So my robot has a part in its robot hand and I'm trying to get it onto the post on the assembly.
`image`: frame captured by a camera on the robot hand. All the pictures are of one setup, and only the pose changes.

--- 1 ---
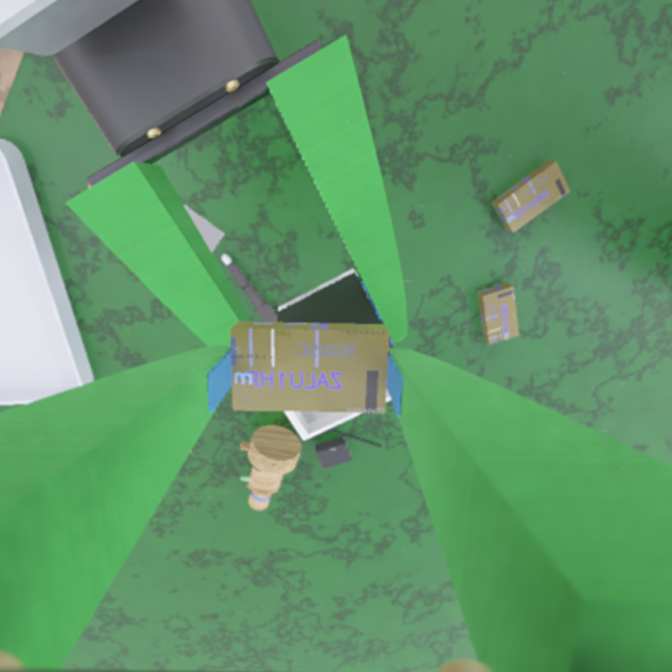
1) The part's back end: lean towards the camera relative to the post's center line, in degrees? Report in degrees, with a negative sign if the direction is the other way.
10

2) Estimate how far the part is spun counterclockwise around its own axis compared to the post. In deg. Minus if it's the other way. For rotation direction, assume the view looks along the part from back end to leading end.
-28
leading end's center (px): [311, 361]
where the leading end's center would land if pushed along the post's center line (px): [310, 353]

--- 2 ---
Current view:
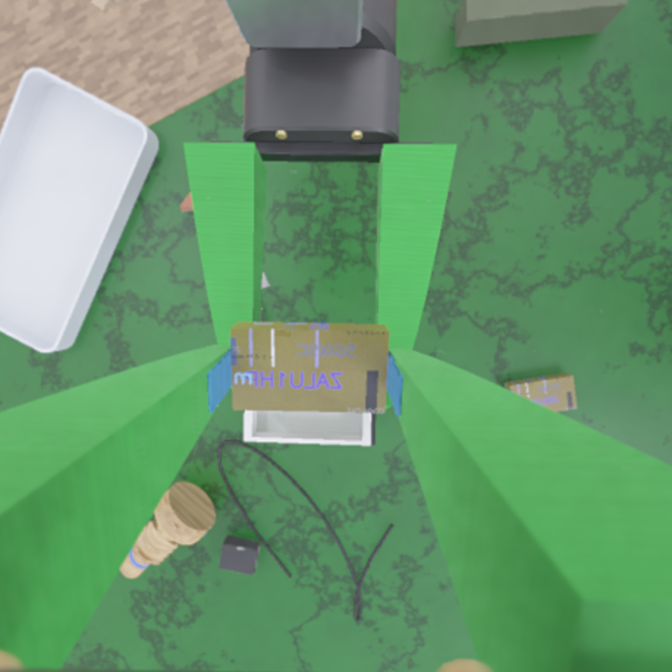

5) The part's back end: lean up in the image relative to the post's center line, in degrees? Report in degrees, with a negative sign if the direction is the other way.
-11

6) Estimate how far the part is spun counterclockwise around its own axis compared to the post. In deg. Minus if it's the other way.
0
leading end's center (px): [311, 361]
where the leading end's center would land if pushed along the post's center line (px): [312, 360]

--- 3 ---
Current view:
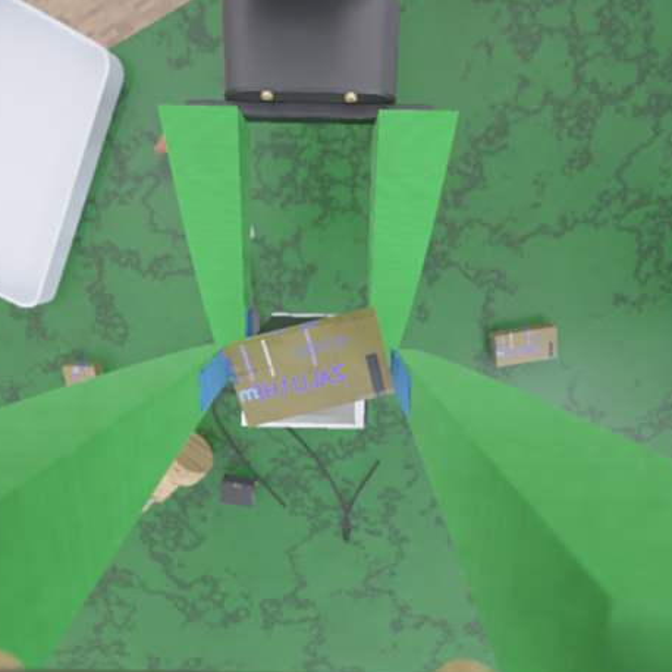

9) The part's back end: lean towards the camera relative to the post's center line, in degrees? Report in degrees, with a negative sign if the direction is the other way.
0

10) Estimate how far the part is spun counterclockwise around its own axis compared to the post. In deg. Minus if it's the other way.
16
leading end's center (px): [311, 361]
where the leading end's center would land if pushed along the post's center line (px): [312, 357]

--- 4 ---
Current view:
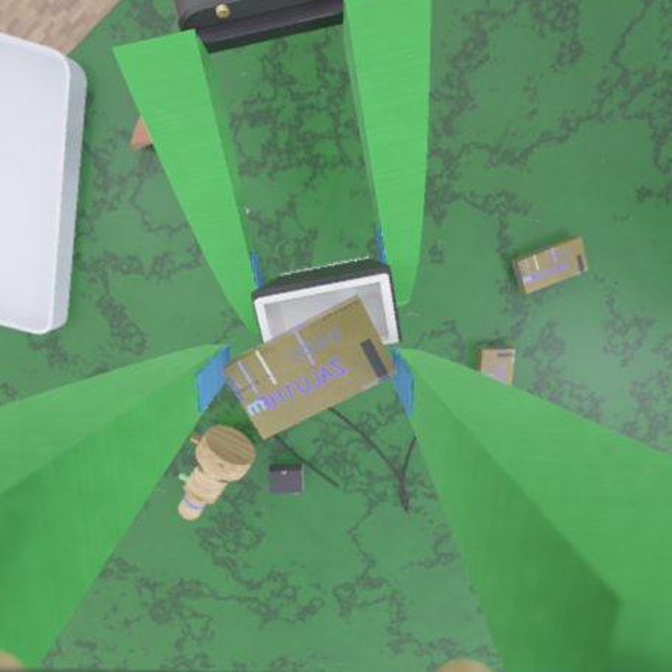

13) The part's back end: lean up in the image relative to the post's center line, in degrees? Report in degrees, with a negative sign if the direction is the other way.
0

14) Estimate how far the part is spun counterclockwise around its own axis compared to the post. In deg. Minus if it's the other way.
17
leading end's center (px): [311, 361]
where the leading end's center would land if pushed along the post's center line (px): [311, 361]

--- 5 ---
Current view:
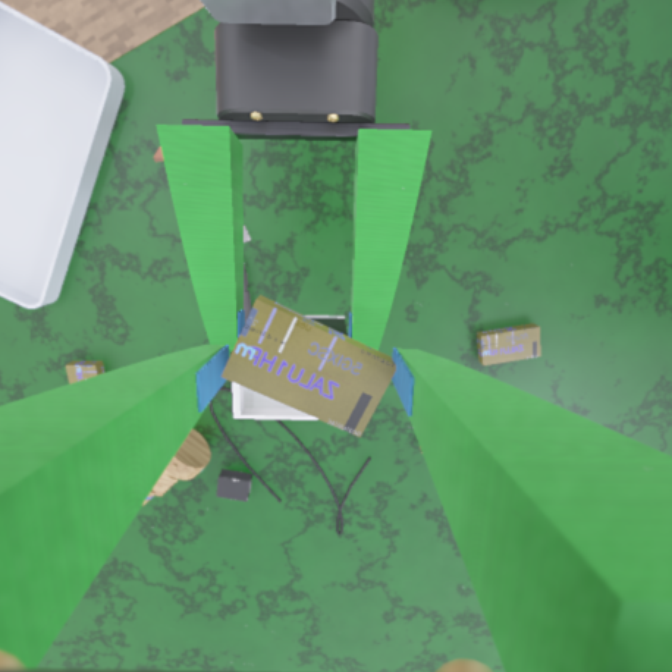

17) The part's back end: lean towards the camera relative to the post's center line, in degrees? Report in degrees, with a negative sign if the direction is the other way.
1

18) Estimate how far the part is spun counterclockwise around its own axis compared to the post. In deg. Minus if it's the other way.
-25
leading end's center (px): [310, 361]
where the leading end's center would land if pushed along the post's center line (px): [312, 347]

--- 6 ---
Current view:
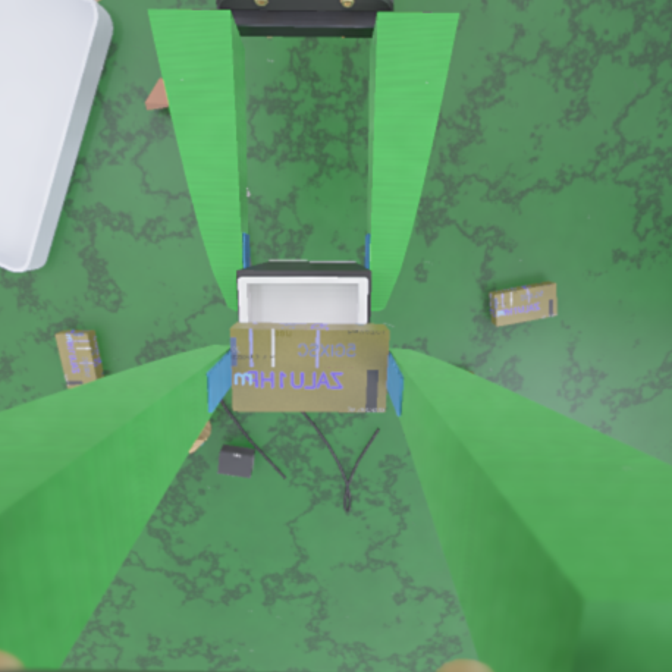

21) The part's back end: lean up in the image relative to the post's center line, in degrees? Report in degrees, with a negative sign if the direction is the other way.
0

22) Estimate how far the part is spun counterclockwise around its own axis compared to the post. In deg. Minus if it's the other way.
-1
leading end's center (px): [310, 361]
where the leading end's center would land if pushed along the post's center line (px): [311, 355]

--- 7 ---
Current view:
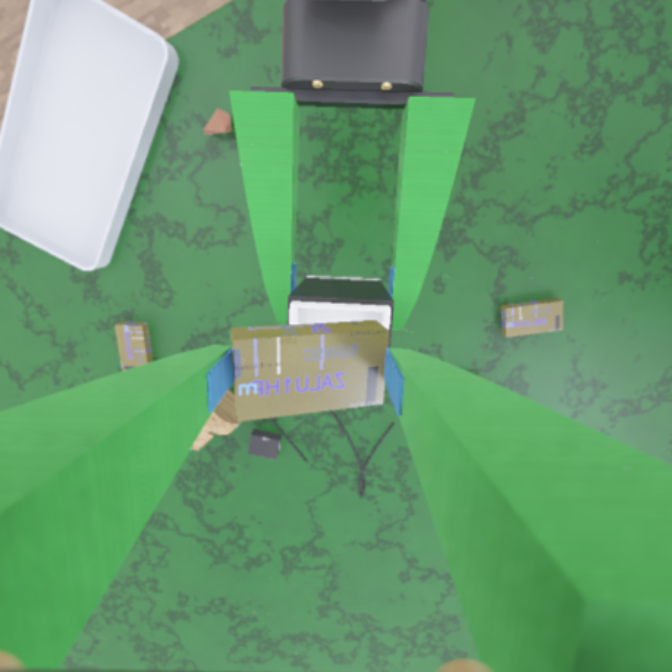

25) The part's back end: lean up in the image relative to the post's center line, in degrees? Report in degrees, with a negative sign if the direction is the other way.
-6

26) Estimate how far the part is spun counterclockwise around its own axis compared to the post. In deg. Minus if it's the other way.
1
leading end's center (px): [306, 360]
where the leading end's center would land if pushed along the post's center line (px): [316, 329]

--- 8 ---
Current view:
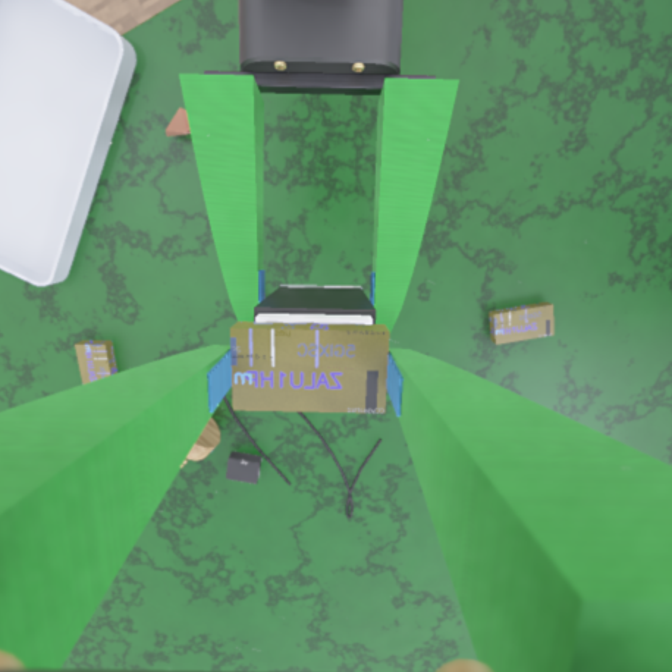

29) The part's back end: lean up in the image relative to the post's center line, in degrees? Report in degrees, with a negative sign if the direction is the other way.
0

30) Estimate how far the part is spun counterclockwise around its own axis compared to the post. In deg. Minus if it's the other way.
0
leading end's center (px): [311, 361]
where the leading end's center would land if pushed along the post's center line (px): [313, 346]
